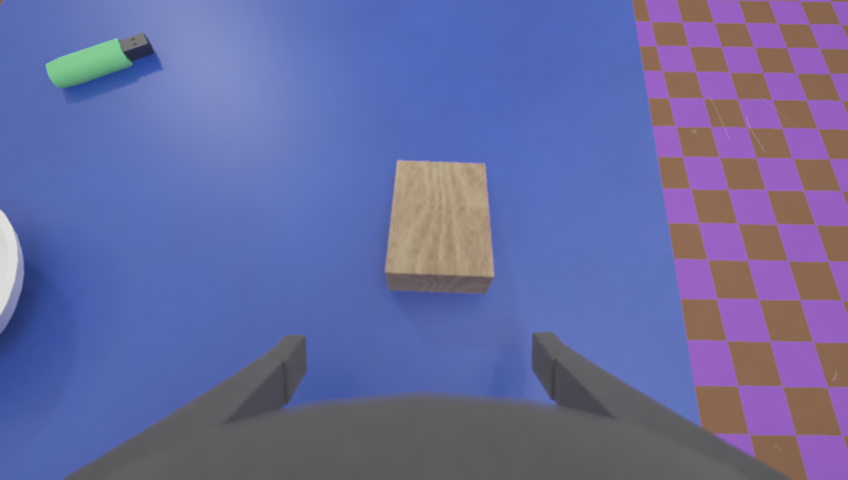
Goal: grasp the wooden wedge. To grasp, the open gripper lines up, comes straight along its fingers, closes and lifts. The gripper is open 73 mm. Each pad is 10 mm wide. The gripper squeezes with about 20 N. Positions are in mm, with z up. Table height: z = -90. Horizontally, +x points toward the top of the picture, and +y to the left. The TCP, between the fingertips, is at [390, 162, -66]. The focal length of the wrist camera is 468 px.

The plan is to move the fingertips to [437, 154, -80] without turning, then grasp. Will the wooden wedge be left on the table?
No.

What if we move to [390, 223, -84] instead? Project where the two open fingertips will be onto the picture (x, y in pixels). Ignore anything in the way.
[148, 361] and [351, 359]
